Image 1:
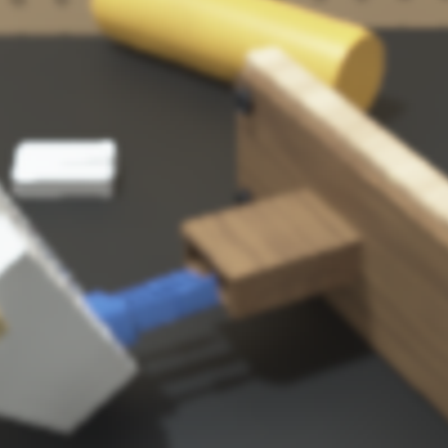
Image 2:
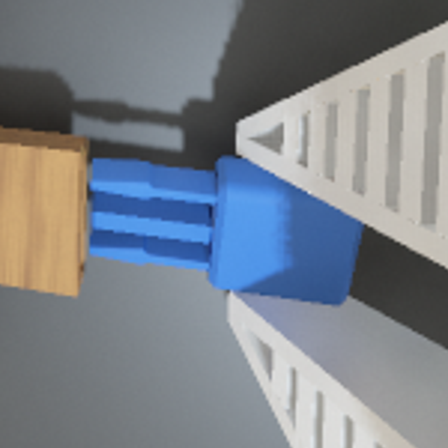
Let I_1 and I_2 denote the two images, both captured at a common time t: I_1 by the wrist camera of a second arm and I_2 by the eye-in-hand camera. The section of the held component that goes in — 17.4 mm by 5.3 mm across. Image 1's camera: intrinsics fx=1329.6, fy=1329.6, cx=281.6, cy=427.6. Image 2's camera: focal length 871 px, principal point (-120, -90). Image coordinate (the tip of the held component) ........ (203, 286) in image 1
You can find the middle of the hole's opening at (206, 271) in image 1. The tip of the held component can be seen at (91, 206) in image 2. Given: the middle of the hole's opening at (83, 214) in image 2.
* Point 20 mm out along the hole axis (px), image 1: (112, 299)
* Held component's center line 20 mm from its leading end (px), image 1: (110, 319)
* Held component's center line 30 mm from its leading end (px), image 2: (298, 233)
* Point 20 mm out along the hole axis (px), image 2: (221, 233)
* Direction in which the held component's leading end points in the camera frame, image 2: [-0.96, -0.04, 0.26]
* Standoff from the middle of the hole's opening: 0.9 mm
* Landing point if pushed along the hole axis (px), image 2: (85, 205)
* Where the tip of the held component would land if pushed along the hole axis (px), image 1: (207, 285)
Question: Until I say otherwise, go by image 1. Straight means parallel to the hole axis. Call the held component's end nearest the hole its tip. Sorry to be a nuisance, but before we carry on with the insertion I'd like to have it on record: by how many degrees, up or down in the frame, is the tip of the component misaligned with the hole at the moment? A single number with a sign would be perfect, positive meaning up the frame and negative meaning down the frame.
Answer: +3°
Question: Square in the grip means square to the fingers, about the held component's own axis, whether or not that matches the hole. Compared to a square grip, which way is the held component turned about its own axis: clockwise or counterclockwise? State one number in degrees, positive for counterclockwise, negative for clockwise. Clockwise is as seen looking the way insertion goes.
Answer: +27
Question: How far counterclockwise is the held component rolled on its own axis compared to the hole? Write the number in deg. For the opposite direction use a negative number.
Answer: +27
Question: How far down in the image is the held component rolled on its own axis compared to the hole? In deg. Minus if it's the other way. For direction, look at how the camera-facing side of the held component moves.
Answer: -27
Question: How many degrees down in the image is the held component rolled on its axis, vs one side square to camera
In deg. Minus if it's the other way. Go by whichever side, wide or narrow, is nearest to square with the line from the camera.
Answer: +11
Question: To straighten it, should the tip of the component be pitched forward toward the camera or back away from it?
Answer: The tip should be pitched back away from the camera.
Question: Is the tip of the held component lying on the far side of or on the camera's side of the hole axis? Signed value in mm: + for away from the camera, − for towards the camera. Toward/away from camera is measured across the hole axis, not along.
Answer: +1.7
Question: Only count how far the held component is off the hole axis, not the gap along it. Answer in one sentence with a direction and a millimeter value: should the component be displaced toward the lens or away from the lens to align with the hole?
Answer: It should be displaced 1.7 mm toward the lens.
